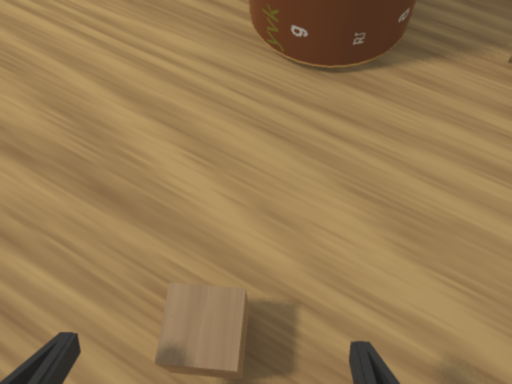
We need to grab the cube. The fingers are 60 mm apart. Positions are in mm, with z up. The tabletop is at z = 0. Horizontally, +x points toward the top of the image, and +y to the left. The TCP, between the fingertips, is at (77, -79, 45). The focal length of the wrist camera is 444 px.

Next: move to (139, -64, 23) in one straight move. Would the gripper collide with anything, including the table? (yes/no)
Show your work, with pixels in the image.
Path of the gripper's tip: (212, 346) to (184, 163)
Height above the table: 45 mm to 23 mm
Nothing is in the way.
Answer: no

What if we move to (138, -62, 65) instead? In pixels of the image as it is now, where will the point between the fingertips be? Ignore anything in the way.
(149, 77)

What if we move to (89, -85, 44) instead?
(243, 296)
